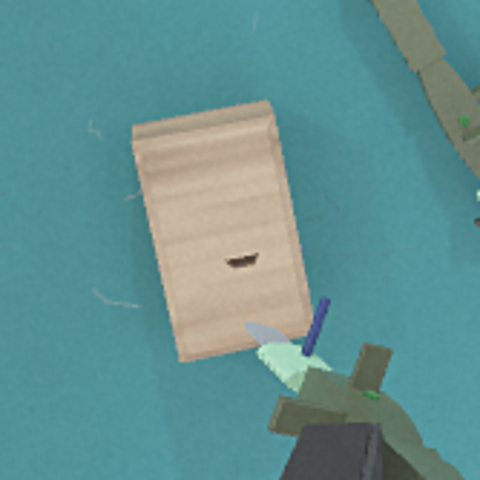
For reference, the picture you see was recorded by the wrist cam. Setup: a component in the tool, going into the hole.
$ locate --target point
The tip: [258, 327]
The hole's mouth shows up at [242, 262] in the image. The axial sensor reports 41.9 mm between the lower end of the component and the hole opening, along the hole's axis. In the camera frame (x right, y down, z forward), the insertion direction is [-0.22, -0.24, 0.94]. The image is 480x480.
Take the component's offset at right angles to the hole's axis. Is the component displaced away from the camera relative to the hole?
No
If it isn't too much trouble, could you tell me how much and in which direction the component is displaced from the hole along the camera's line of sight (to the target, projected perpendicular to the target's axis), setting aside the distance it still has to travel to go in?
3.4 mm toward the camera
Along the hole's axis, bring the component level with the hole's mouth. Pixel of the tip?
[238, 242]
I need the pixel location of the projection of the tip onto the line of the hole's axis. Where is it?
[263, 351]
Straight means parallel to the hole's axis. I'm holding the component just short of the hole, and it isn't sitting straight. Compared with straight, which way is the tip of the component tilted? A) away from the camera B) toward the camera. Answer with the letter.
B
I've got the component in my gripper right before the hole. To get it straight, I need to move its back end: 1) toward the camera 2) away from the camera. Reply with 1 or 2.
1
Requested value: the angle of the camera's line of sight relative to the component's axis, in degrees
27°
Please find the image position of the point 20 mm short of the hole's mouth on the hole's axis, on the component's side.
[251, 300]
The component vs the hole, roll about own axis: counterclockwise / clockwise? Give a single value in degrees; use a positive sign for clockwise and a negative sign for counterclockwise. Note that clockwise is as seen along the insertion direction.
31
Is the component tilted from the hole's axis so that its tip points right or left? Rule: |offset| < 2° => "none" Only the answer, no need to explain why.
left
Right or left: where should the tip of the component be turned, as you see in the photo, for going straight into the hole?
right
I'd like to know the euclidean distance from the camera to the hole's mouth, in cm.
23.9 cm
